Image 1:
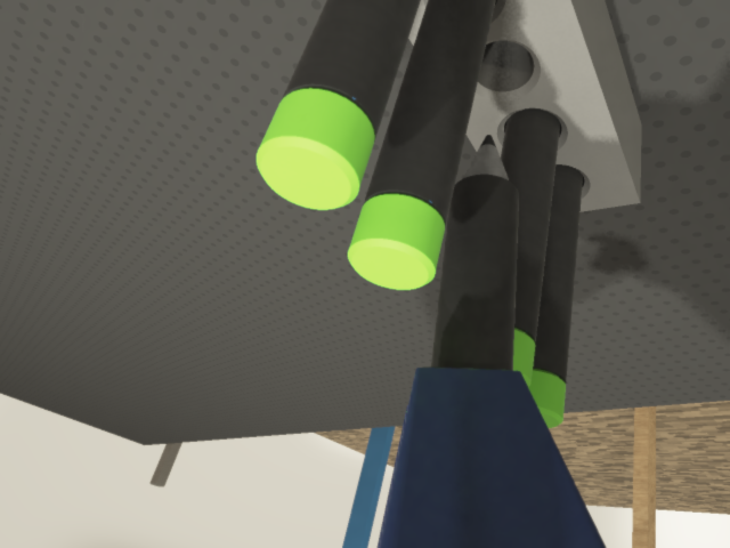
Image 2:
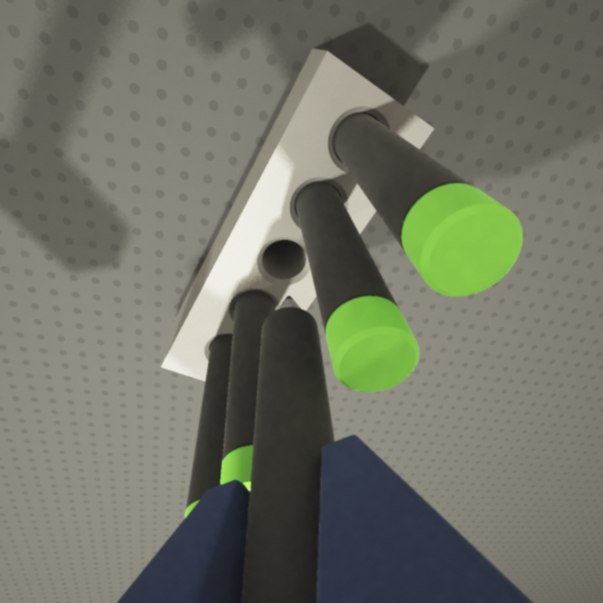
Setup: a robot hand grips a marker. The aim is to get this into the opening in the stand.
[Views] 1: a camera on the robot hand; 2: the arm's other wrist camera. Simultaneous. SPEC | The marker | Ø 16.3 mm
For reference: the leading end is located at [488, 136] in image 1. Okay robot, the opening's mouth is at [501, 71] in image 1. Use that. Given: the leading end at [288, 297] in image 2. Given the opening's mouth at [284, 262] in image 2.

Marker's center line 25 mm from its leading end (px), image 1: [483, 214]
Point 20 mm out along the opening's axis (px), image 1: [491, 122]
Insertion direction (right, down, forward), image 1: [0.25, -0.84, 0.48]
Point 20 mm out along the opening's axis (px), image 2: [287, 289]
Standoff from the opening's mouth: 25 mm
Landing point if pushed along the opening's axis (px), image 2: [284, 262]
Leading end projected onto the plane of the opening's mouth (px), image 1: [501, 71]
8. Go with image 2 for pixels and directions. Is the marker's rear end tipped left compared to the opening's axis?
Yes
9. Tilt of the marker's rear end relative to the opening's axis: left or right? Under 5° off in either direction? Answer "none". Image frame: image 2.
none
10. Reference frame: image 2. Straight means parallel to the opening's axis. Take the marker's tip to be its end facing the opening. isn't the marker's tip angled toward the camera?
no
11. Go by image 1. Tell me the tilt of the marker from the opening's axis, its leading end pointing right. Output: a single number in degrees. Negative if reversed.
-5
